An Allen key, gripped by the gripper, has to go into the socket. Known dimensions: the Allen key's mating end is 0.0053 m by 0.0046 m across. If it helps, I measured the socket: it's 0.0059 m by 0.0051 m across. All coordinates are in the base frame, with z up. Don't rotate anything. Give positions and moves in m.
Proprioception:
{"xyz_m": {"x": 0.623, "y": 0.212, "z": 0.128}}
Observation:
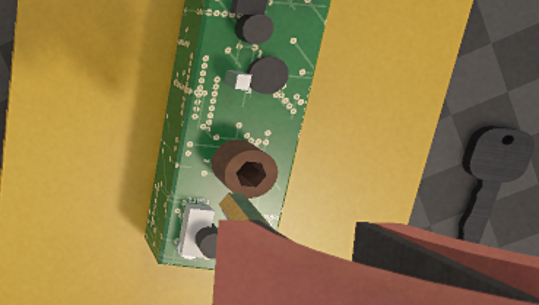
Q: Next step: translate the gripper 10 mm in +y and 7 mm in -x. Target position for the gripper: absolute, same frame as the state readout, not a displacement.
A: {"x": 0.616, "y": 0.222, "z": 0.128}

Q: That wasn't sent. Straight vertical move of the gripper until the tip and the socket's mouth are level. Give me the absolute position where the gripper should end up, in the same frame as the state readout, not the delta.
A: {"x": 0.623, "y": 0.212, "z": 0.118}
